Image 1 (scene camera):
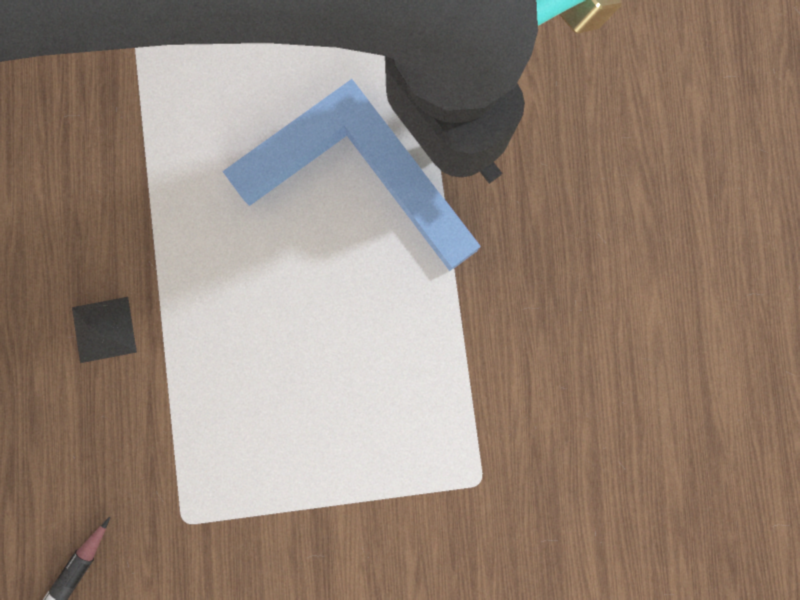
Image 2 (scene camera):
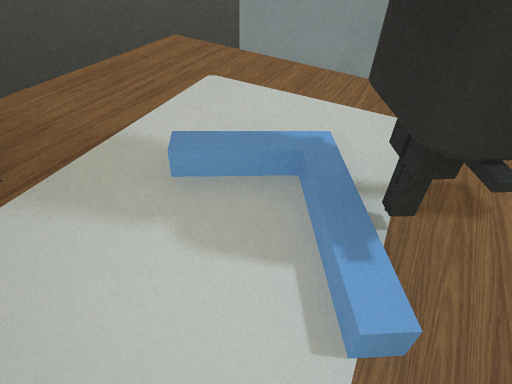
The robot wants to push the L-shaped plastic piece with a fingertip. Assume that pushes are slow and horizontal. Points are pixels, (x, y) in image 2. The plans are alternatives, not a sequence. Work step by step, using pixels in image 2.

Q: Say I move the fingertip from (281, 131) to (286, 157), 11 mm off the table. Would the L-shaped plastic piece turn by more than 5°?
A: Center of mass: (294, 189)
Looking along the push, its line passes 1 mm right of the center of mass.
That leaves almost no lever to turn it.
Answer: No.

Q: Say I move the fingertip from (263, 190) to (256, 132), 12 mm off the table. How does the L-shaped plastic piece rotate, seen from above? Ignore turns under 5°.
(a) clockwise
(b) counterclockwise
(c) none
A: Center of mass: (294, 189)
Looking along the push, its line passes 21 mm left of the center of mass.
Pushing on the left turns it clockwise.
Answer: a

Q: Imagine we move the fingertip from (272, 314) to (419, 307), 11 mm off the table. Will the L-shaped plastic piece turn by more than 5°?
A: Center of mass: (294, 189)
Looking along the push, its line passes 91 mm right of the center of mass.
Pushing on the right turns it counterclockwise.
Answer: Yes

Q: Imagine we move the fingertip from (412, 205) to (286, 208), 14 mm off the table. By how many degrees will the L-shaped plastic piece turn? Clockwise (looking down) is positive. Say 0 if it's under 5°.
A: Center of mass: (294, 189)
Looking along the push, its line passes 21 mm left of the center of mass.
Pushing on the left turns it clockwise.
Answer: 19

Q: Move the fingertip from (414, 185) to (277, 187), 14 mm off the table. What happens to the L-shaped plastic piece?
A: Center of mass: (294, 189)
The line of the push goes through the center of mass.
That leaves almost no lever to turn it.
Answer: It slides along with almost no turn.

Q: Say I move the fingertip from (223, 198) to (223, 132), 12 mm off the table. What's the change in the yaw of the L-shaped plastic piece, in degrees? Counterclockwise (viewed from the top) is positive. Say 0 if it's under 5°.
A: Center of mass: (294, 189)
Looking along the push, its line passes 49 mm left of the center of mass.
Pushing on the left turns it clockwise.
Answer: -22
